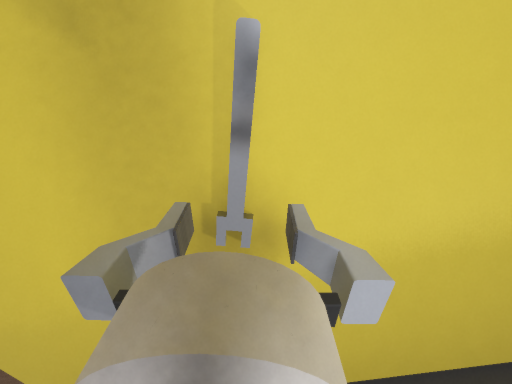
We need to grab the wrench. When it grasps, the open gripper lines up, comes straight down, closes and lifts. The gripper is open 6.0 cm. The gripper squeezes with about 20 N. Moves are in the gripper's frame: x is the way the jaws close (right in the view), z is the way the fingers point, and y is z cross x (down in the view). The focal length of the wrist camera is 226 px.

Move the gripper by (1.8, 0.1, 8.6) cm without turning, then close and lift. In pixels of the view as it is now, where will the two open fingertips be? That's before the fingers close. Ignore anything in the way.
(233, 167) and (294, 168)

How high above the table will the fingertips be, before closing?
0.5 cm

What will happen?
A finger hits the wrench on the way in.
